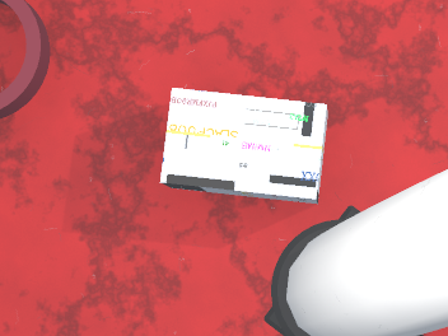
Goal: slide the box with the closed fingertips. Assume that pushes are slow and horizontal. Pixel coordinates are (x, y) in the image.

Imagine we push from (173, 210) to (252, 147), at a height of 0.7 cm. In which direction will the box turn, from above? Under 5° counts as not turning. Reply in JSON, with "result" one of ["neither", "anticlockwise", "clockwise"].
{"result": "clockwise"}
